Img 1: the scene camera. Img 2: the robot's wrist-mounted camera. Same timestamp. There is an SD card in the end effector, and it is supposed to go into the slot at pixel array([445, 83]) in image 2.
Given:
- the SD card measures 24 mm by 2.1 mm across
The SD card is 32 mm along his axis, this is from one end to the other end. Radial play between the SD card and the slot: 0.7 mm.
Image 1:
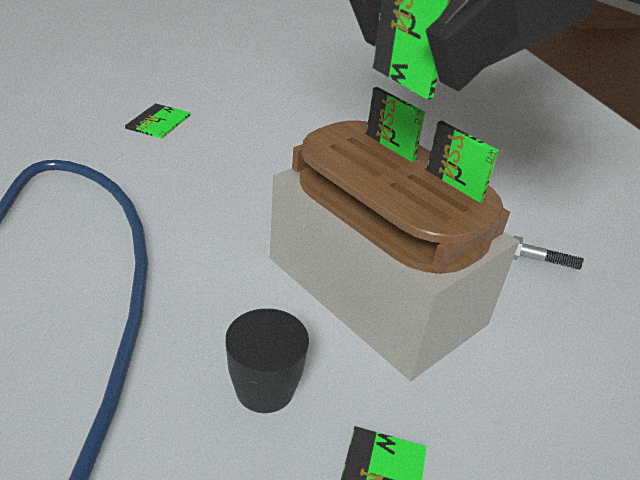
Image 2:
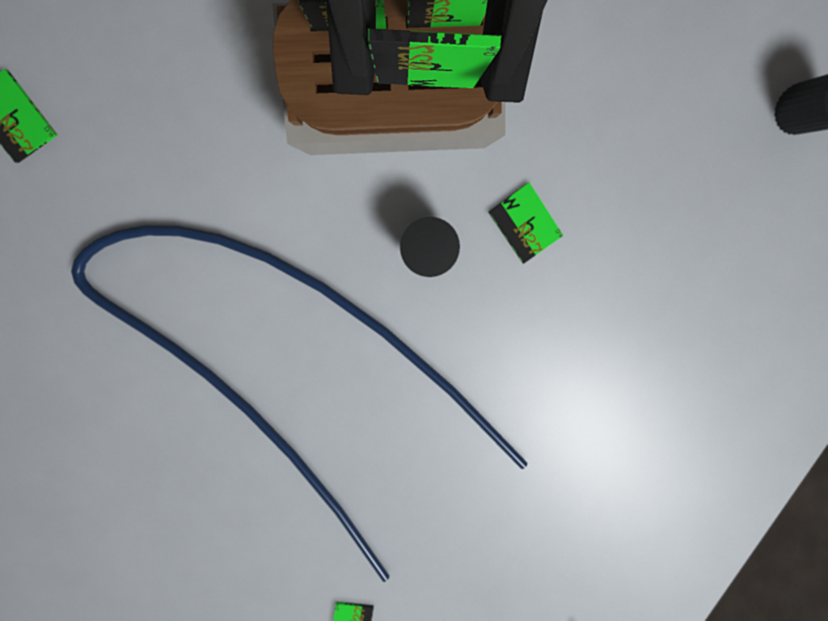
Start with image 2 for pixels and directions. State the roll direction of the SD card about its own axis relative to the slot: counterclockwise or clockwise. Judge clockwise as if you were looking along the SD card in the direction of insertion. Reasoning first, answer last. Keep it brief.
Across its bottom, its midline runs from (377, 79) to (472, 83)
Matched to the slot, that would run from (377, 83) to (473, 79)
So it's rolled about 5° clockwise
So: clockwise

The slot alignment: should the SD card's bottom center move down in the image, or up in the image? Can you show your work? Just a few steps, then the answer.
Bottom at (425, 81), slot at (445, 83)
Gap along the axis ≈ 40.6 mm
Pushed straight in, it lands at (419, 112)
Its miss has a component of 29.7 px down in the image
Scale that way ≈ 3.21 px/mm
Offset = 29.7 / 3.21 = 9.3 mm
So: up
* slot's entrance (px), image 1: (419, 201)
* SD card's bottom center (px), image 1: (401, 83)
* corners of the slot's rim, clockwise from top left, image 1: (388, 185), (395, 182), (452, 218), (445, 221)
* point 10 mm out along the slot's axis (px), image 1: (425, 175)
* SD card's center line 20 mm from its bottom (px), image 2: (430, 57)
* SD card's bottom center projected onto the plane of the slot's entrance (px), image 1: (381, 196)

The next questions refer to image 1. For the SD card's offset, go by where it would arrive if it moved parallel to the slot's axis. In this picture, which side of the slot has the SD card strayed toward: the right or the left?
It has strayed toward the left.

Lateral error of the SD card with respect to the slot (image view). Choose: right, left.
Left
